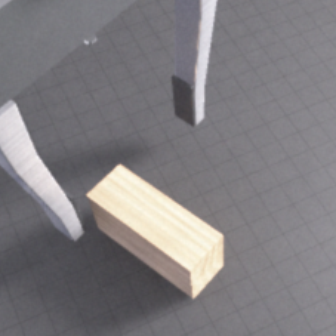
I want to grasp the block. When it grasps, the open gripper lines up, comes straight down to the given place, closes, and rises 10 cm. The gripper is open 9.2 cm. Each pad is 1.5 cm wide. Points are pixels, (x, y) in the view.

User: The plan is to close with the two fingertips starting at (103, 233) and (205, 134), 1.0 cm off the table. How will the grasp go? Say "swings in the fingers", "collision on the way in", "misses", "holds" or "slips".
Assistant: holds
